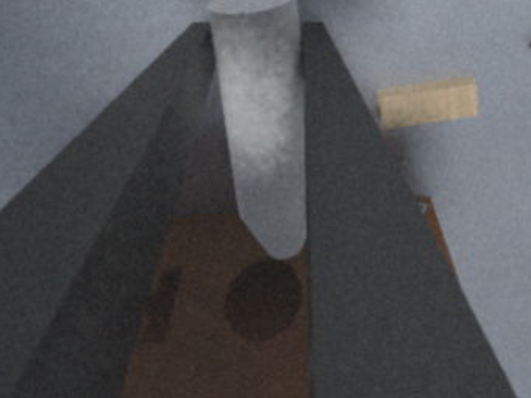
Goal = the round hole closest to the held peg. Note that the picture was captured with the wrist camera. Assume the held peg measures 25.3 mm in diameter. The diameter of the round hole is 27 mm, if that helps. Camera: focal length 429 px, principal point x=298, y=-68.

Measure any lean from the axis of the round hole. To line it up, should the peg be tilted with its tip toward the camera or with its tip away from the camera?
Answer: Tilt it 7° with its tip away from the camera.
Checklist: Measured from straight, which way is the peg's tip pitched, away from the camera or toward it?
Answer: The tip is pitched 7° toward the camera.
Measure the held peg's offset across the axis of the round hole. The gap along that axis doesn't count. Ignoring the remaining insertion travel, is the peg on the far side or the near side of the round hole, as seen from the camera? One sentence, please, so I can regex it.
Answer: It is on the near side.
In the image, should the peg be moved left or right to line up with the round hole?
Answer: Left
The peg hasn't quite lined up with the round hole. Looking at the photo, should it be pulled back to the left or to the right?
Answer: It should be pulled back to the left.
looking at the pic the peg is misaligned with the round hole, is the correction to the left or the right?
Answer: to the left
